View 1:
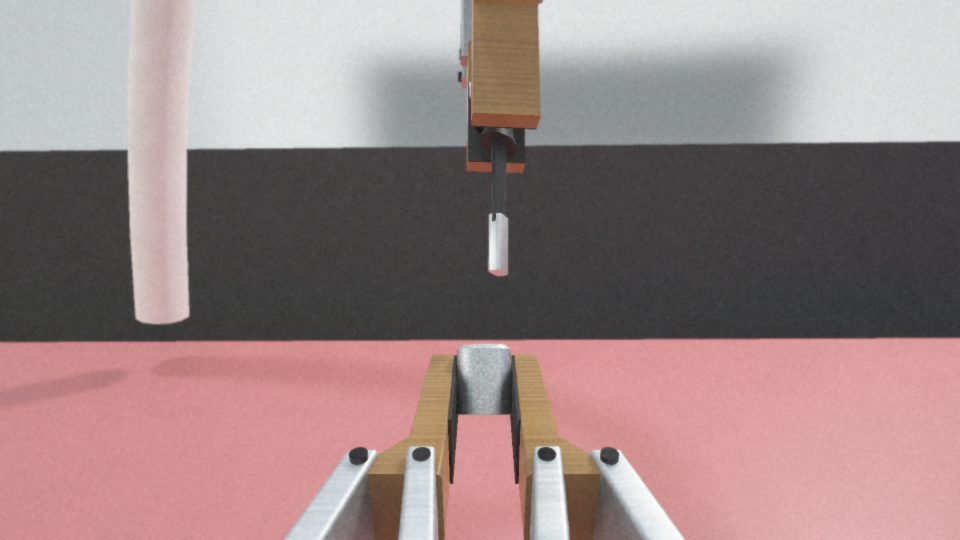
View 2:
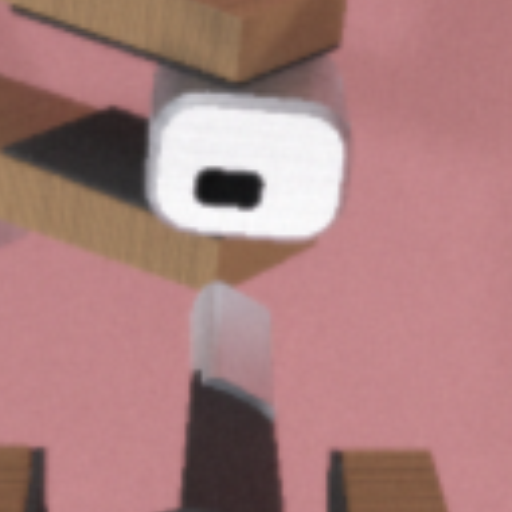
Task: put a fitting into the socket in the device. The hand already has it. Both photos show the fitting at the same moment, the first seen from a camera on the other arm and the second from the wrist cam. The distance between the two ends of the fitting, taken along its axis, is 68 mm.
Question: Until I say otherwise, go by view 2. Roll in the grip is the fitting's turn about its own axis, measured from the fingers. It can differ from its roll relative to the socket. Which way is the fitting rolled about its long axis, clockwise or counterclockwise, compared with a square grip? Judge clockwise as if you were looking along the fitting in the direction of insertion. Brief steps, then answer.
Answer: Across its tip, its midline runs from (200, 294) to (263, 328)
Square in the fingers, that would run from (194, 311) to (268, 312)
So it's rolled about 31° clockwise
=> clockwise
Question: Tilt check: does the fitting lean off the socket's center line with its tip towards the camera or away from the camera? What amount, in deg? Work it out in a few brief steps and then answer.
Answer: If it were straight, the fitting would be seen about 27° from end-on
It's seen about 27° from end-on
Its rear end leans 27 - 27 = 0°
=> 0 degrees
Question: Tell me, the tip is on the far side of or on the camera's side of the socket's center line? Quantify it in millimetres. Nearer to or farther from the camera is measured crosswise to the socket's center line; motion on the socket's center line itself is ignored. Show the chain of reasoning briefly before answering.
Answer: View 2: tip at (231, 311), socket at (228, 188)
View 1: tip at (498, 272), socket at (490, 347)
Let g be the gap along the axis, d the offset away from view 2's camera, and s the offset to the right in view 2
s ≈ -0.1 mm
In view 2 it looks 12.9 mm out along the axis: 0.39 g + 0.92 d = 12.9
In view 1 it looks 25.9 mm out along the axis: 0.99 g - 0.02 d - 0.13 s = 25.9
Solving: g = 26.2 mm, d = 2.9 mm
=> 2.9 mm to the far side
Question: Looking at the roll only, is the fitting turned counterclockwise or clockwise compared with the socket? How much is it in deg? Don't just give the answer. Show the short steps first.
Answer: Across its tip, its midline runs from (200, 294) to (263, 328)
Matched to the socket, that would run from (195, 308) to (268, 314)
So it's rolled about 26° clockwise
=> 26 degrees clockwise
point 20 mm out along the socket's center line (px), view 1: (490, 289)
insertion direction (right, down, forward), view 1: [0.00, 0.97, -0.25]
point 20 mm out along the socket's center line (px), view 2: (231, 262)
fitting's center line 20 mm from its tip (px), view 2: (232, 406)
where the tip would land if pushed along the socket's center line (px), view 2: (228, 210)
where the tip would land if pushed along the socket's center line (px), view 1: (498, 347)
